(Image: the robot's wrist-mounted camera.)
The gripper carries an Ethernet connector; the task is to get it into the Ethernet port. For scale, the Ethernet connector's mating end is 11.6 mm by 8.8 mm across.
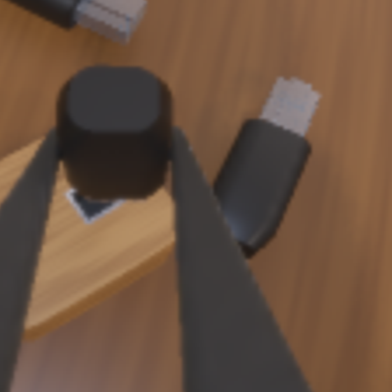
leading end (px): (117, 186)

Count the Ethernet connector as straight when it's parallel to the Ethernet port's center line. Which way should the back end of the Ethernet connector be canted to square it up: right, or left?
It should be canted right.
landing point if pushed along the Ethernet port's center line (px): (112, 205)
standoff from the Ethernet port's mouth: 12.1 mm

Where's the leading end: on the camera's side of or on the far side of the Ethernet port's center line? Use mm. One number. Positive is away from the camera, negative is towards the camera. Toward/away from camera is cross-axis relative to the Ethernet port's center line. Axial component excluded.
-2.3

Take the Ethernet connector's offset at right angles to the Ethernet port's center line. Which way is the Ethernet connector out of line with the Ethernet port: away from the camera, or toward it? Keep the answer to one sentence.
It is out of line toward the camera.

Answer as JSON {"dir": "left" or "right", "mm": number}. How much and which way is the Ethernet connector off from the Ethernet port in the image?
{"dir": "right", "mm": 2.5}
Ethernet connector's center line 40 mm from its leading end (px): (114, 110)
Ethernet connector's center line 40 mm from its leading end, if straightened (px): (137, 101)

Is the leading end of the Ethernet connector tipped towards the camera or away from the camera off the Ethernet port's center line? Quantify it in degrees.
away, 3°

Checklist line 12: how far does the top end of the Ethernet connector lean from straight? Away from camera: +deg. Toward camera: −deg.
-3°
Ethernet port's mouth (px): (102, 193)

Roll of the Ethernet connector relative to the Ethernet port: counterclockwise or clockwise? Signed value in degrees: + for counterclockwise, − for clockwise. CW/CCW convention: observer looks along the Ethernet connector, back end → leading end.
-36

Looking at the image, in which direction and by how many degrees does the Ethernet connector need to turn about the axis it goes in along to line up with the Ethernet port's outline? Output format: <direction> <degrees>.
counterclockwise 36
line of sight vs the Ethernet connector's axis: 17°
